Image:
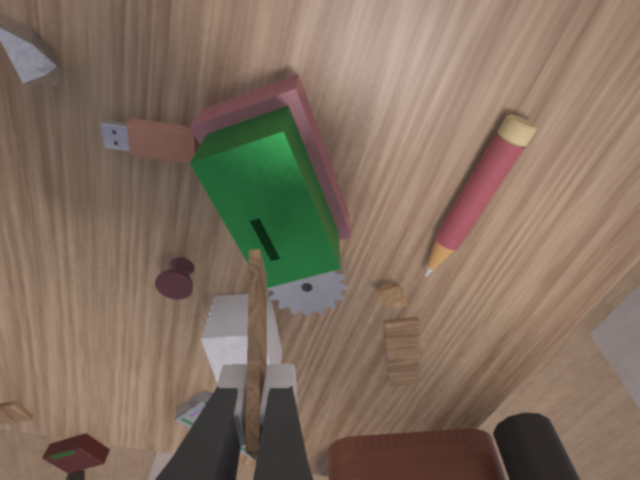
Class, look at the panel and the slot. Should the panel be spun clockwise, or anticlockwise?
anticlockwise

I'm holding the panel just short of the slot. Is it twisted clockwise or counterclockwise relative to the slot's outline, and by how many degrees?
Clockwise, 18 degrees.

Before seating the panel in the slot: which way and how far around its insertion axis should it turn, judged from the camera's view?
counterclockwise 18°

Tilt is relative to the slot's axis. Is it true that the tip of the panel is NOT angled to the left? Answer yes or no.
no

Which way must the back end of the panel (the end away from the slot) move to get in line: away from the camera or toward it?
Toward it

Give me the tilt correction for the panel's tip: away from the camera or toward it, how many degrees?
Away from the camera, 19°

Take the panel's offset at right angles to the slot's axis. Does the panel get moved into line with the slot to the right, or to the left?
right
